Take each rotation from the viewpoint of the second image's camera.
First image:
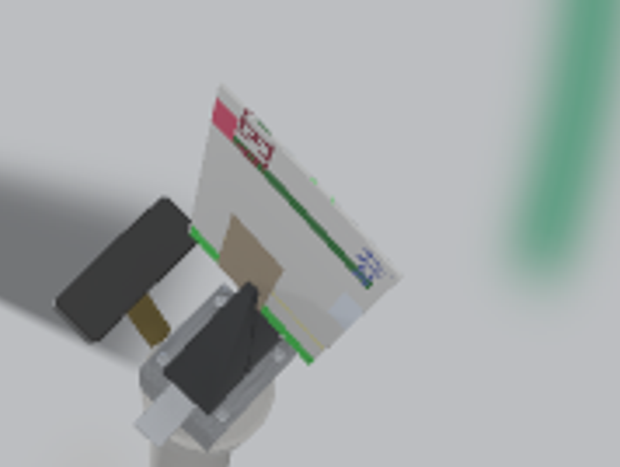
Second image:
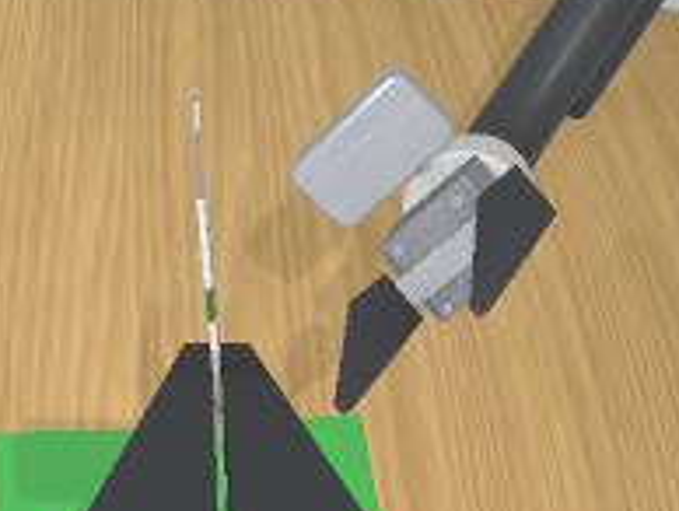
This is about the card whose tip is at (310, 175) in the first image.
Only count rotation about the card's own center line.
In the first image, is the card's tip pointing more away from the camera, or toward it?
toward
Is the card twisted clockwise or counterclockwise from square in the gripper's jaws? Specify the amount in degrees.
counterclockwise, 5 deg
